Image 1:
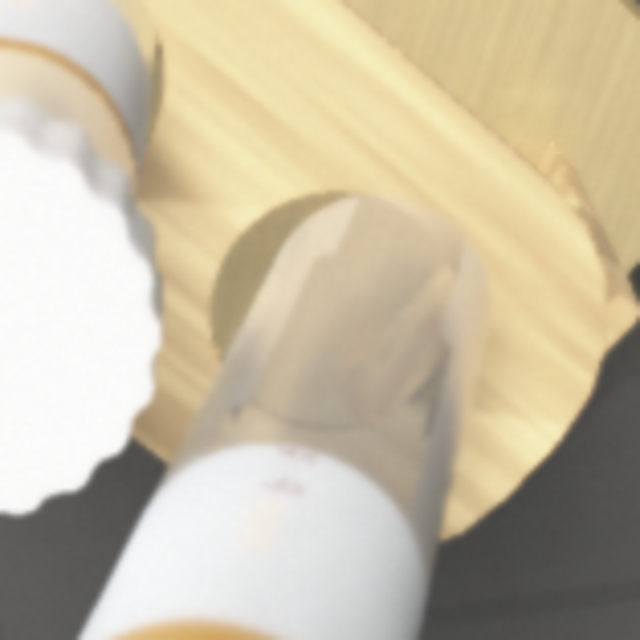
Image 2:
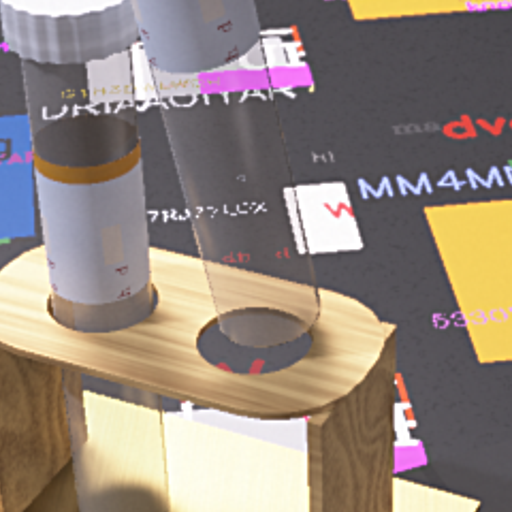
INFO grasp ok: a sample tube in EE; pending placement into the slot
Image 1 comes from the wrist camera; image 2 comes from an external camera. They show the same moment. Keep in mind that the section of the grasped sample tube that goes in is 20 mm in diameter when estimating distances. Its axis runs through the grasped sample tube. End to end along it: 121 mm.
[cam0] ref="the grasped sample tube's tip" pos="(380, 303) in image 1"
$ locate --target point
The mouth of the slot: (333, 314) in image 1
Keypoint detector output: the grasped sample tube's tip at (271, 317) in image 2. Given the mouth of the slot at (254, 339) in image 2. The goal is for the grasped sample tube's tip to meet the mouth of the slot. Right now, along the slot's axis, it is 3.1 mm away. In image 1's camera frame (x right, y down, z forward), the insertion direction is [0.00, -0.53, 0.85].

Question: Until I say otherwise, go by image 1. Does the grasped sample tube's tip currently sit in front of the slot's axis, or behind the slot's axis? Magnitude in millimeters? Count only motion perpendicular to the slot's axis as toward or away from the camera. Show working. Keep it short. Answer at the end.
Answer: Image 1: leading end at (380, 303), slot at (333, 314)
Image 2: leading end at (271, 317), slot at (254, 339)
Let g be the gap along the axis, d the offset away from image 1's camera, and s the offset to the right in image 1
s ≈ 4.2 mm
In image 1 it looks -0.4 mm out along the axis: 0.32 g + 0.95 d - 0.03 s = -0.4
In image 2 it looks 4.1 mm out along the axis: 0.82 g - 0.54 d + 0.2 s = 4.1
Solving: g = 3.1 mm, d = -1.3 mm
Answer: in front, 1.3 mm

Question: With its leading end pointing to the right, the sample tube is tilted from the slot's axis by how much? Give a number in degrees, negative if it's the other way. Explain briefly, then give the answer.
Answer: Leading end at (380, 303)
50 mm back along its center line: (297, 527)
If it were straight, that would be at (418, 530)
The difference has a component of 118.9 px to the left
At about 14.17 px/mm, that's 118.9 / 14.17 = 8.4 mm
Its back end leans asin(8.4 / 50) = 10° that way, so its leading end points to the right
Answer: +10

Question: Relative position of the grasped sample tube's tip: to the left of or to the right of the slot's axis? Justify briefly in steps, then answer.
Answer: Leading end at (380, 303), slot at (333, 314)
Gap along the axis ≈ 3.1 mm
Pushed straight in, it lands at (378, 292)
Its miss has a component of 47.2 px to the right
Scale that way ≈ 11.15 px/mm
Offset = 47.2 / 11.15 = 4.2 mm
Answer: right

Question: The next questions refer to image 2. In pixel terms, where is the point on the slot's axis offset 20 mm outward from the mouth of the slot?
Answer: (250, 251)

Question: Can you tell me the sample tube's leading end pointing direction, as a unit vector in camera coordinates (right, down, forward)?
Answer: [0.20, 0.74, 0.64]

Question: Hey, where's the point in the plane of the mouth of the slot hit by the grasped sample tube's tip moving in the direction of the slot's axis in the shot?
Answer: (271, 331)

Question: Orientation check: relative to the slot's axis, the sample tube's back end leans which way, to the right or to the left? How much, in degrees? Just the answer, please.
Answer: left, 10 degrees

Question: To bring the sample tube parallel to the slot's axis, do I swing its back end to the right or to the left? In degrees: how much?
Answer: right, 10 degrees
